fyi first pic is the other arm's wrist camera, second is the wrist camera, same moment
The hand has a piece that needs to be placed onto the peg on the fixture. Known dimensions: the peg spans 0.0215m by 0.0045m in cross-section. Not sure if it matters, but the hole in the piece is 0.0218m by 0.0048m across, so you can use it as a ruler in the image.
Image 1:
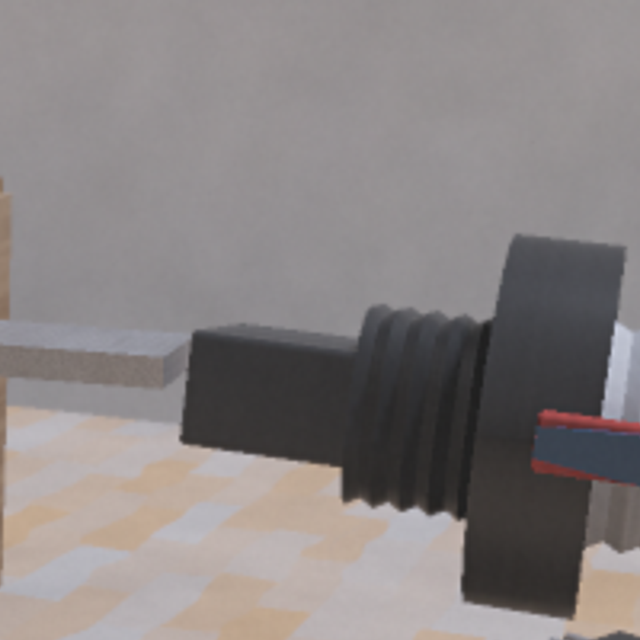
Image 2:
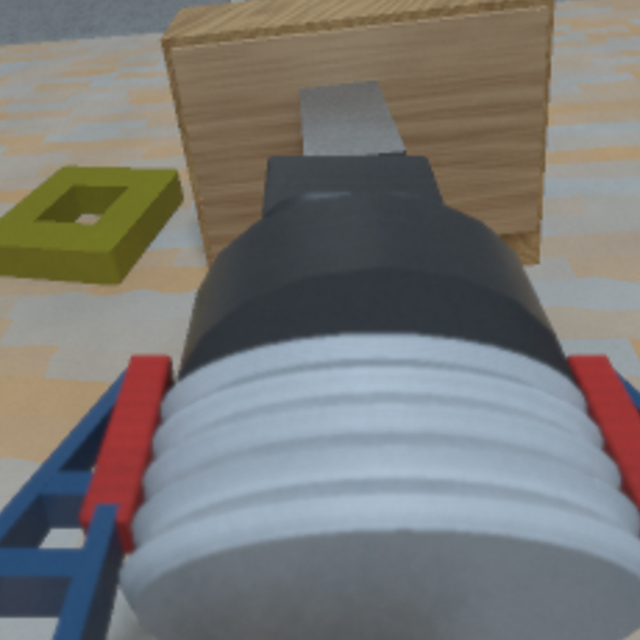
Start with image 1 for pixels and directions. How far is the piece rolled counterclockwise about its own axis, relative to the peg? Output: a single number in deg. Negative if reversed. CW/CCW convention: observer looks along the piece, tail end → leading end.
-6
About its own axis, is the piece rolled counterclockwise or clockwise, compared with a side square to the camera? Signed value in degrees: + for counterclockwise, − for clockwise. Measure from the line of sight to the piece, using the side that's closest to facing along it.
5
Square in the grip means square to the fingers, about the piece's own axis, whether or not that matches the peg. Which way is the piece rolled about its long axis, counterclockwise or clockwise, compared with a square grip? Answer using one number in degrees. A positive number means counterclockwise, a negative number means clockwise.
0
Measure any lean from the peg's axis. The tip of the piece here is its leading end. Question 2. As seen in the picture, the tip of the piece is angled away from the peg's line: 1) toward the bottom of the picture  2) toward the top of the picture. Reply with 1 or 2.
2
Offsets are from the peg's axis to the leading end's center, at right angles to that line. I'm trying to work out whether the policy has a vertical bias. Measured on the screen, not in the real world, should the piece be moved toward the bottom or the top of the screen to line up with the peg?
Top
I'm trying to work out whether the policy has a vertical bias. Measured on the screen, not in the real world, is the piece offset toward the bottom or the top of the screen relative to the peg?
Bottom
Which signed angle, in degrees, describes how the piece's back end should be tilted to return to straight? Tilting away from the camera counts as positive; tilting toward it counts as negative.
+2°
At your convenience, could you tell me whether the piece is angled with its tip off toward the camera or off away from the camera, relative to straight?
Away
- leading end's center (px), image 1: (212, 380)
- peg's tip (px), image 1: (179, 361)
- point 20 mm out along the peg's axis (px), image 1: (320, 371)
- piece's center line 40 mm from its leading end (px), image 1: (501, 420)
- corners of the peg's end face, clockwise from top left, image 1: (163, 357), (195, 334), (193, 364), (162, 389)
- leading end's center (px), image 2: (347, 187)
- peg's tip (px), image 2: (355, 165)
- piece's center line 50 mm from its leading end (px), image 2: (370, 400)
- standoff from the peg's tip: 5.3 mm
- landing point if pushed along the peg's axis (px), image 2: (344, 175)
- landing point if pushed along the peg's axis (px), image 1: (175, 377)
